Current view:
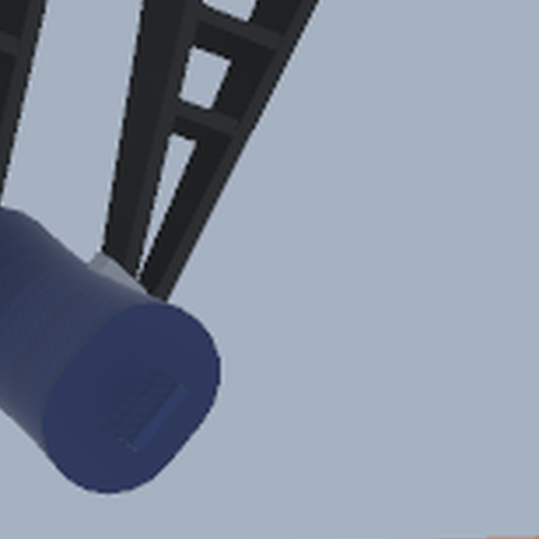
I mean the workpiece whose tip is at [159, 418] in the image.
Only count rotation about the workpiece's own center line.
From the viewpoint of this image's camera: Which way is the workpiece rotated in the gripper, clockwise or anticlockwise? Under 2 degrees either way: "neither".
Clockwise
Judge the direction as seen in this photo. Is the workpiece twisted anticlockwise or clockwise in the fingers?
Clockwise
